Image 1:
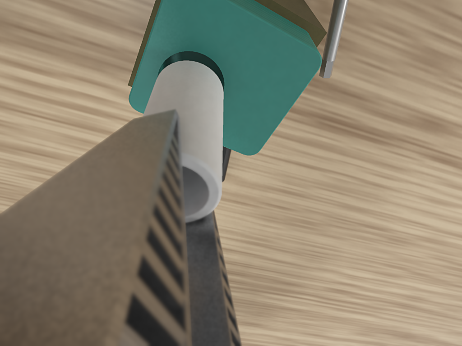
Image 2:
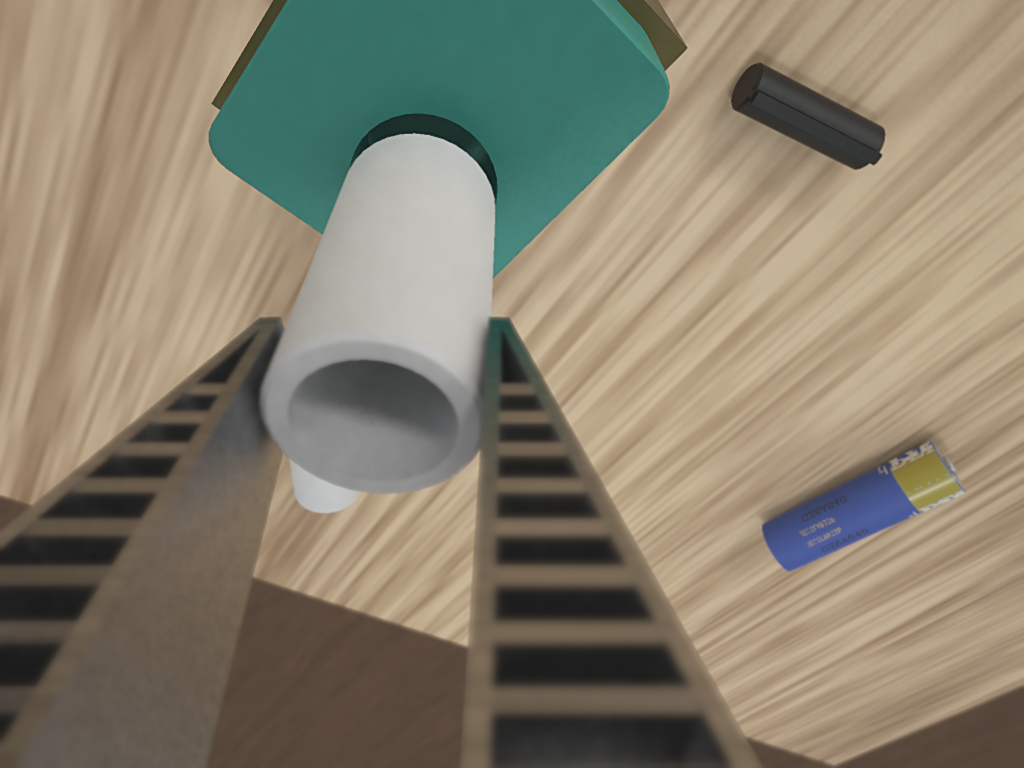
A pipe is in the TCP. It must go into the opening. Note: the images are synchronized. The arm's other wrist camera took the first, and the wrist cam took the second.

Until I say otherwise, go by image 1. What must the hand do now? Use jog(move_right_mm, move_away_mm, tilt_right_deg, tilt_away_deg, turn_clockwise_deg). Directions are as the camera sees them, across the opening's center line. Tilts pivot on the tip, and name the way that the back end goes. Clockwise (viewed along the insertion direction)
jog(0.0, 0.0, 0, 0, 0)
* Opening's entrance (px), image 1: (191, 84)
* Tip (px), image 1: (189, 94)
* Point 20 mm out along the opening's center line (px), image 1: (185, 112)
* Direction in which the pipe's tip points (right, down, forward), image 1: [-0.01, -0.66, 0.75]
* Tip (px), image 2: (419, 208)
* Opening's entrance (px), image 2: (423, 187)
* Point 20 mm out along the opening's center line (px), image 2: (410, 249)
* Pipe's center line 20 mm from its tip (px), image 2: (405, 276)
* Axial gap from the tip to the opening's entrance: 7 mm
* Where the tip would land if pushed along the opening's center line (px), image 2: (423, 187)
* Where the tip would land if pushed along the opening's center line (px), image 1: (191, 84)
